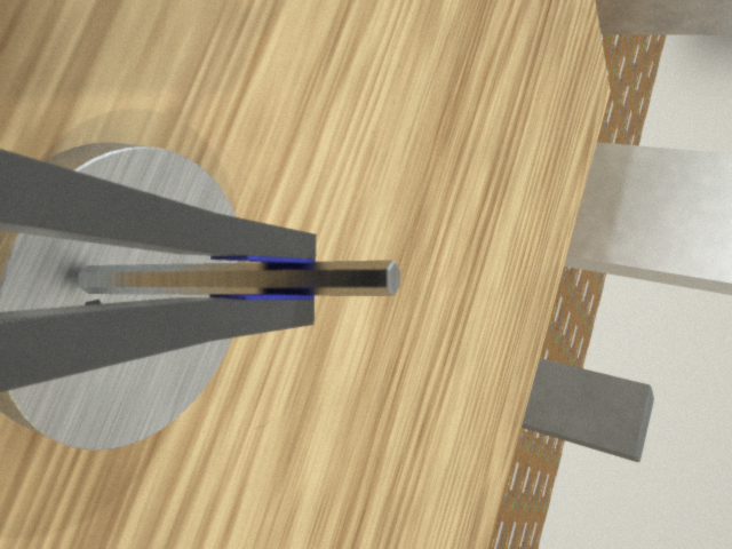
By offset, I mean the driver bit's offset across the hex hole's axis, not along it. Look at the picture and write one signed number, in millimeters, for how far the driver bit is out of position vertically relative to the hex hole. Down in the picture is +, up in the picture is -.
-7.7 mm

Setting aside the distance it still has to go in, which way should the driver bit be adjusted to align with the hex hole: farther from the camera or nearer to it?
Farther

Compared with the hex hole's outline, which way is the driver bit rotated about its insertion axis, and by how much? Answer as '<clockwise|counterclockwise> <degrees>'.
counterclockwise 20

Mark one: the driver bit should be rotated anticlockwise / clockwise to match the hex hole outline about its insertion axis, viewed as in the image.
clockwise

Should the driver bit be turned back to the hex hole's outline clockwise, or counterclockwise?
clockwise

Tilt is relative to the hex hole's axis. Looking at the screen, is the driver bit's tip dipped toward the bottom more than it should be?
Yes

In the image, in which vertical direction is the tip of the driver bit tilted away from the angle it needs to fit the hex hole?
Down

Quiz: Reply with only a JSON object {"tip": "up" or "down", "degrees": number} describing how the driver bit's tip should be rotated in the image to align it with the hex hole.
{"tip": "up", "degrees": 11}
